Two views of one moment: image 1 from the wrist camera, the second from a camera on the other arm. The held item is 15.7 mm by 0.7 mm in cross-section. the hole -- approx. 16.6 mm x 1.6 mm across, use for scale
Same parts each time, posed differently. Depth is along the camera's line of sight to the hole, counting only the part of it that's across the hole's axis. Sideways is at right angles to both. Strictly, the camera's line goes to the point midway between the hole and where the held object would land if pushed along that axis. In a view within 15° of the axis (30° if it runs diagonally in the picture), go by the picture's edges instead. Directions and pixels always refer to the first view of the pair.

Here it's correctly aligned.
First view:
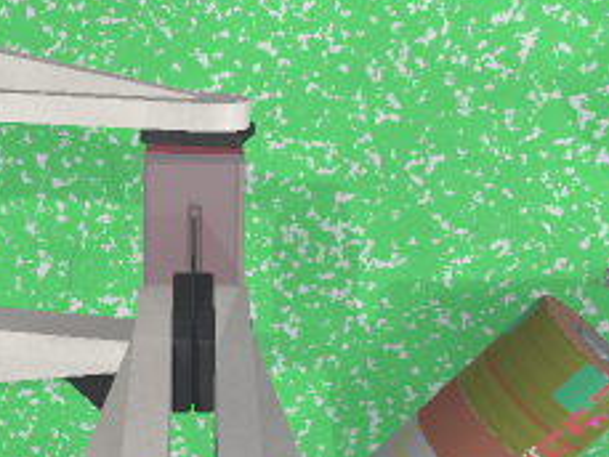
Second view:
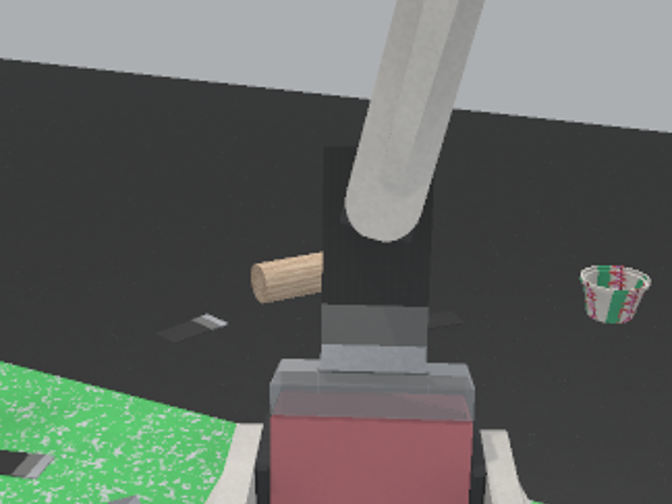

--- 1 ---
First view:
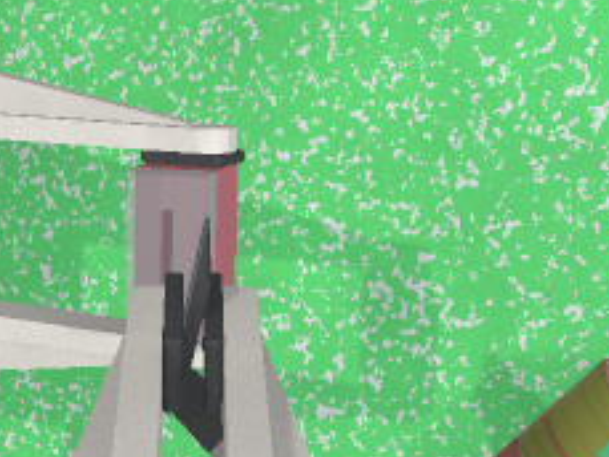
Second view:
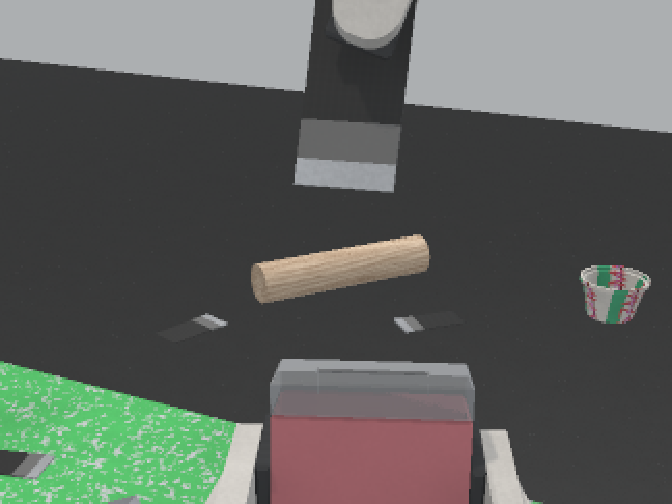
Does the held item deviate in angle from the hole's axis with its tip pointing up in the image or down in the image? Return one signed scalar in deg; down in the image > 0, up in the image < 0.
-6

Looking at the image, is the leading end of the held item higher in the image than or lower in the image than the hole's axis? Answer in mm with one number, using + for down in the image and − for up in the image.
-5.2

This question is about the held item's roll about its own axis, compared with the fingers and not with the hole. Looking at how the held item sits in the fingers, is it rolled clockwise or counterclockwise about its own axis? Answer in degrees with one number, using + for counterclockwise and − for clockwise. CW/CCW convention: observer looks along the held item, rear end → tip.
-12

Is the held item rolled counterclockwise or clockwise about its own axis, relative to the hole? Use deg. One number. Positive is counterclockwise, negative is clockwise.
-12

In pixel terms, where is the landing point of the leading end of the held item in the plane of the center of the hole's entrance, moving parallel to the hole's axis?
[233, 232]

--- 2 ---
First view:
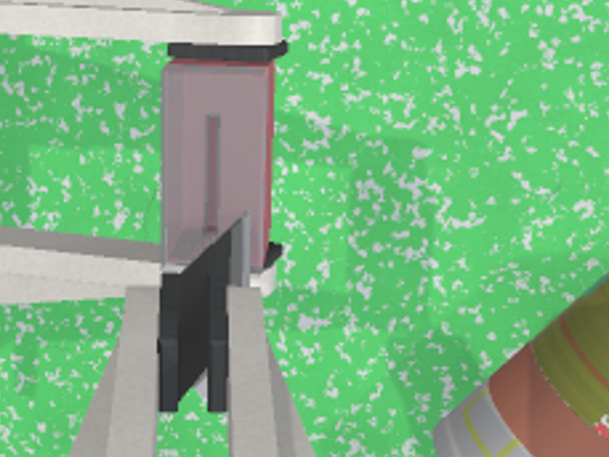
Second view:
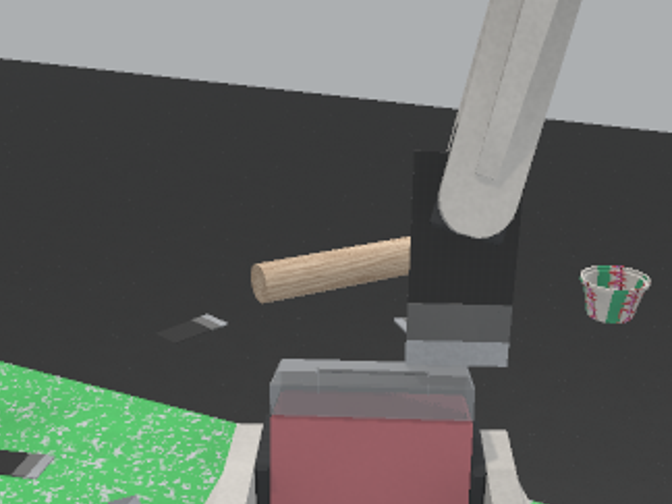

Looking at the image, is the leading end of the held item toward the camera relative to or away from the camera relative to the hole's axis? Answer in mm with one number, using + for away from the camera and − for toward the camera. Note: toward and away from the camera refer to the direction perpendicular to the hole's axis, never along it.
+10.3

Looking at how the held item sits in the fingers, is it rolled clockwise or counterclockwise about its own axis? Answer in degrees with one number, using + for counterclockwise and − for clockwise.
0

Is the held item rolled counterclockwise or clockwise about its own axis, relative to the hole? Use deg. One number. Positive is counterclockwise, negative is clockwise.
0

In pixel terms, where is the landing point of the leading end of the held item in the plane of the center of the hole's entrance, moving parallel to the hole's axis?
[247, 264]

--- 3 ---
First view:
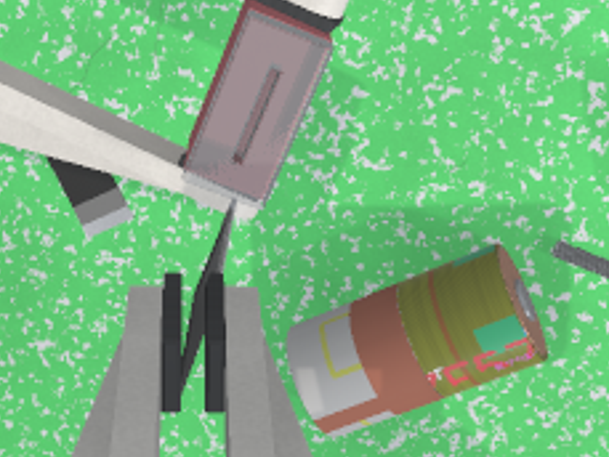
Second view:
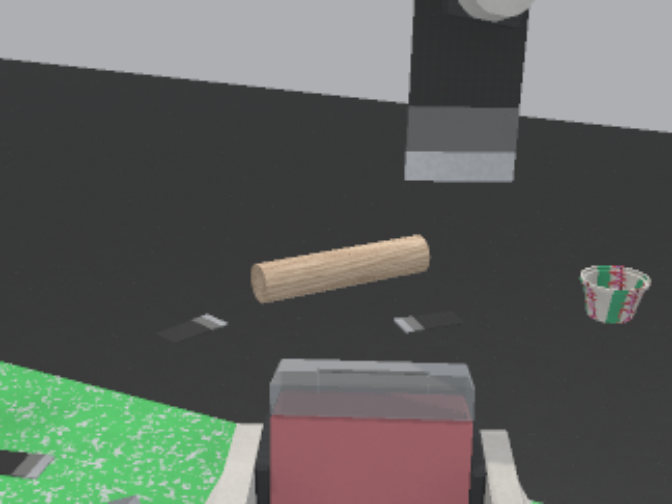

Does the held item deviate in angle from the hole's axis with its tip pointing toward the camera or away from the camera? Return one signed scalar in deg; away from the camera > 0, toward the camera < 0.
+1

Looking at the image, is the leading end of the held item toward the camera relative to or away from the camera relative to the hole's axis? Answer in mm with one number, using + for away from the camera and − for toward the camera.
+10.8

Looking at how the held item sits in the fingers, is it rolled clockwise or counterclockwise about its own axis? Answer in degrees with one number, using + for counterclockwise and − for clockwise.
-9

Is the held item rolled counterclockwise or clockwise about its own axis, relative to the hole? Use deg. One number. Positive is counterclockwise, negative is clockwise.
+12

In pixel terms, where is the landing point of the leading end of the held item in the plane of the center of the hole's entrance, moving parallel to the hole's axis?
[230, 179]

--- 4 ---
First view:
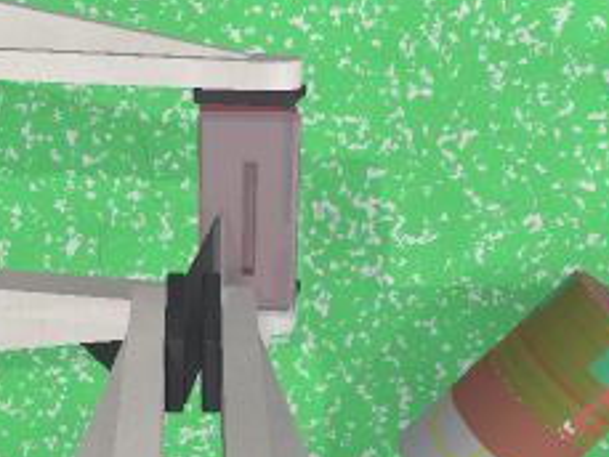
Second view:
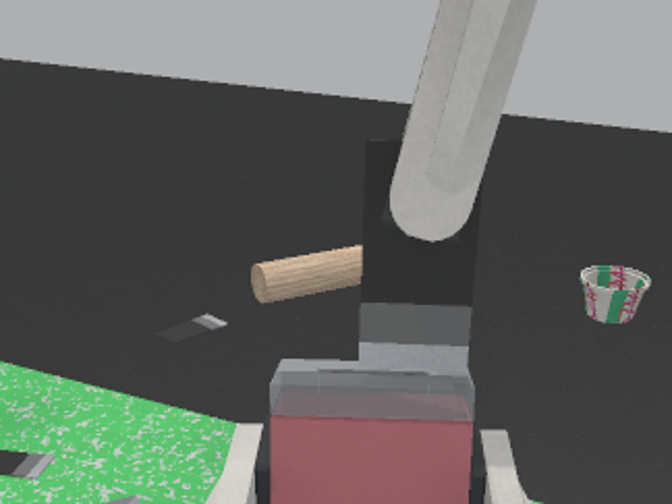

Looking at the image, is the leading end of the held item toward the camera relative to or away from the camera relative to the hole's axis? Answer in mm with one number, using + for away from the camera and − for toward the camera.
+5.2

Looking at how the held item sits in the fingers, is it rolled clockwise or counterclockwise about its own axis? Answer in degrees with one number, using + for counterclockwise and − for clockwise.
0

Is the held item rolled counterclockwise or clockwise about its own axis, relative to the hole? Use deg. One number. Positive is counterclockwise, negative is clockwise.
0

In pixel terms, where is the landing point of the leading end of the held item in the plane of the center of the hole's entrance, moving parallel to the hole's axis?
[221, 258]
